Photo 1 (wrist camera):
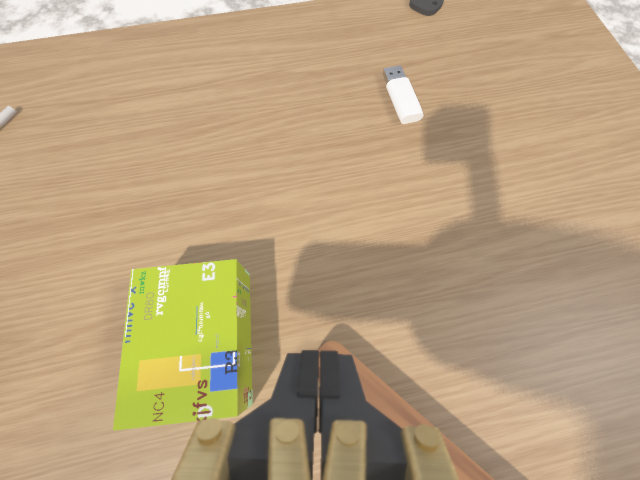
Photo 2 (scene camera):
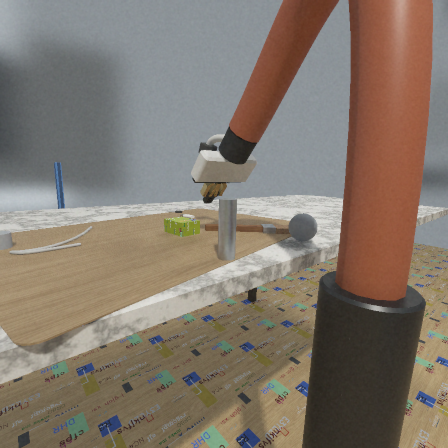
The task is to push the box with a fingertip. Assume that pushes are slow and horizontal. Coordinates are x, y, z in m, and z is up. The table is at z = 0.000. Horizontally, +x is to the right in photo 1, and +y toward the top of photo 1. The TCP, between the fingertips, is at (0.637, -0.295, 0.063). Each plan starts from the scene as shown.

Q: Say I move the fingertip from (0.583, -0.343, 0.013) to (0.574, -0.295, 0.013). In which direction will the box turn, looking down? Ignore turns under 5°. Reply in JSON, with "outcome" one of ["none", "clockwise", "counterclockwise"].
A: {"outcome": "clockwise"}

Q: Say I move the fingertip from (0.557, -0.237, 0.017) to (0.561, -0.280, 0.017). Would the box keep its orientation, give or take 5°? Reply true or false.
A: false

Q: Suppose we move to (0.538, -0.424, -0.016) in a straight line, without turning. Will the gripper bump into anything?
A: Yes
